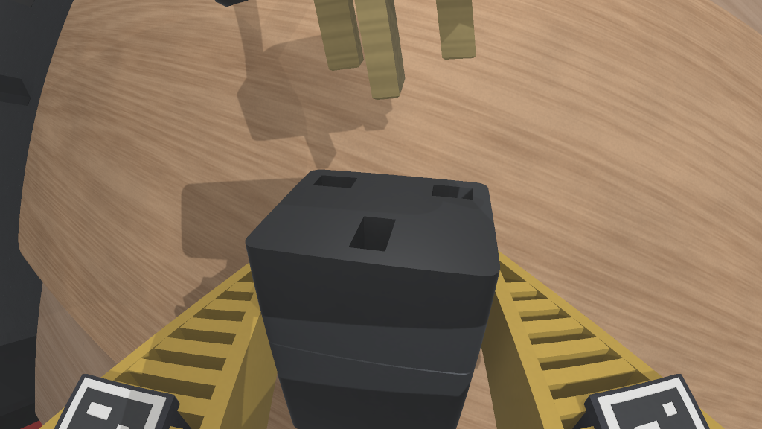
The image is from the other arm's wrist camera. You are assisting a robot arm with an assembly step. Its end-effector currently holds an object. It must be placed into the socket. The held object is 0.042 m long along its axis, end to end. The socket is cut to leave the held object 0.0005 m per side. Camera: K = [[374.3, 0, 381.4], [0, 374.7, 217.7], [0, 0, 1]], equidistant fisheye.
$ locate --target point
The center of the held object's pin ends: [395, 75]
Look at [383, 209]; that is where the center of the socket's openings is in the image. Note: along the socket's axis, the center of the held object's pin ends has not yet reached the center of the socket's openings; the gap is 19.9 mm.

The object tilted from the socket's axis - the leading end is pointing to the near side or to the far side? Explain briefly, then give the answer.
If it were straight, the object would be seen about 83° from end-on
It's seen about 73° from end-on
Its back end leans 83 - 73 = 10° to the near side, so its leading end points to the far side
=> Far side

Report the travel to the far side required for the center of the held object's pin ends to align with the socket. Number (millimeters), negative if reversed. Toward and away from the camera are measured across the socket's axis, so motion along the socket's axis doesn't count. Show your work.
Leading end at [395, 75], socket at [383, 209]
Gap along the axis ≈ 19.9 mm
Pushed straight in, it lands at [393, 182]
Its miss has a component of 26.8 px to the far side
Scale that way ≈ 2.41 px/mm
Offset = 26.8 / 2.41 = 11.1 mm
=> -11.1

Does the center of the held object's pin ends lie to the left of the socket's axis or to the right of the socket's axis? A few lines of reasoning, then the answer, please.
Leading end at [395, 75], socket at [383, 209]
Gap along the axis ≈ 19.9 mm
Pushed straight in, it lands at [393, 182]
Its miss has a component of 9.4 px right
Scale that way ≈ 5.74 px/mm
Offset = 9.4 / 5.74 = 1.6 mm
=> Right

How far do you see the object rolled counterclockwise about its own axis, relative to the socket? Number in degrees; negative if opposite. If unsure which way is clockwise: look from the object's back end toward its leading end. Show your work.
Across its leading end, its midline runs from [318, 84] to [479, 70]
Matched to the socket, that would run from [318, 84] to [479, 71]
So it's rolled about 1° counterclockwise
=> 1

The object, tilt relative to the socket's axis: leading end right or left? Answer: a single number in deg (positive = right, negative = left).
9
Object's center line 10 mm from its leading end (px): [387, 19]
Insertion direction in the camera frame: [-0.01, 0.88, 0.48]
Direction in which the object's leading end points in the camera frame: [0.15, 0.77, 0.62]
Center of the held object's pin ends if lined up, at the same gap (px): [385, 84]
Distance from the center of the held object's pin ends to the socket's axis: 11.2 mm
